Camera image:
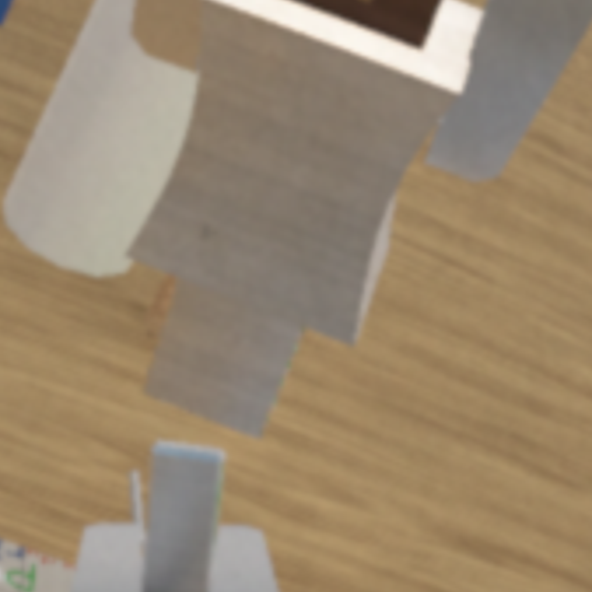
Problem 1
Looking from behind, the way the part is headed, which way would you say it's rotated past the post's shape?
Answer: Clockwise.
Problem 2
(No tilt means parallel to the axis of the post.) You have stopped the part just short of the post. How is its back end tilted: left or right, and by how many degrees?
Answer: Right, 11°
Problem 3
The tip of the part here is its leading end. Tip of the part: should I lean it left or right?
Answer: Right.
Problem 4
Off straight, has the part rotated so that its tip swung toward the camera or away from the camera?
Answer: Away from the camera
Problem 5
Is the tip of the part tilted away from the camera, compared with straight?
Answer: Yes
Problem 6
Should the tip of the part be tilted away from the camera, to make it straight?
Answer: No
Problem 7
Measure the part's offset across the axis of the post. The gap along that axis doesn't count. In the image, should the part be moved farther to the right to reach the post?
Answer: No
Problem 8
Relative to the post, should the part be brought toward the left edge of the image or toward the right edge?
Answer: It should be brought toward the left edge.
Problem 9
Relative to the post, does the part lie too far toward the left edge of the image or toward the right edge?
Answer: It lies too far toward the right edge.
